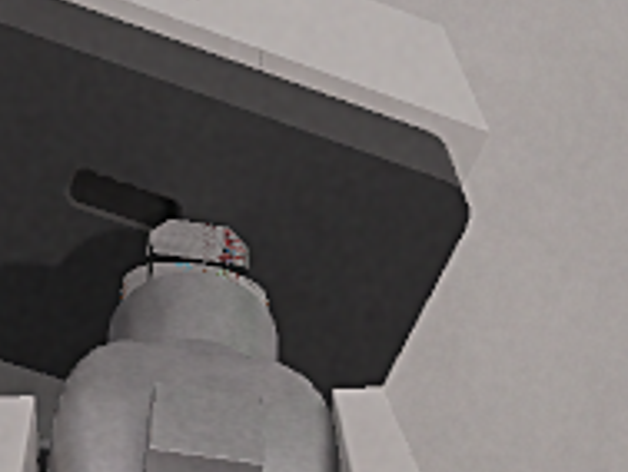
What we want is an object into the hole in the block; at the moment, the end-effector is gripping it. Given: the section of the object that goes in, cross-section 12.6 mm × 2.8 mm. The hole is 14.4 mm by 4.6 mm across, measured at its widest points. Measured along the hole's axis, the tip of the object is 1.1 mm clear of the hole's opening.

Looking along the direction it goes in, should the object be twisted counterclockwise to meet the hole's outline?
No.
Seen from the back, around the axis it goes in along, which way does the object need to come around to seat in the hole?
Clockwise
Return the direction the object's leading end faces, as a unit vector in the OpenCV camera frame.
[0.05, -0.61, 0.79]
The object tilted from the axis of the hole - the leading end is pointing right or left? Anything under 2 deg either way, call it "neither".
neither
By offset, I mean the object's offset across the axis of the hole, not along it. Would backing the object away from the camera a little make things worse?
Yes
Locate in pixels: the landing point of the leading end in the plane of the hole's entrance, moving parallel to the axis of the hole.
(197,225)
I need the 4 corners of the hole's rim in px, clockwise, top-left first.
(76,168), (182,204), (170,235), (66,200)
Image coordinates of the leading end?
(197,229)
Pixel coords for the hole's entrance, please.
(124,202)
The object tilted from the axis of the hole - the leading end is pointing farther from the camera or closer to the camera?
Closer
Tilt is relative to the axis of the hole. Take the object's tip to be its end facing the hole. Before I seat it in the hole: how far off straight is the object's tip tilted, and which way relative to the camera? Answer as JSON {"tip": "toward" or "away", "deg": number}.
{"tip": "toward", "deg": 3.1}
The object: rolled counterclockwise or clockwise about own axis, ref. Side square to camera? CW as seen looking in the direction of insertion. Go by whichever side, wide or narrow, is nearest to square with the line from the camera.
Clockwise
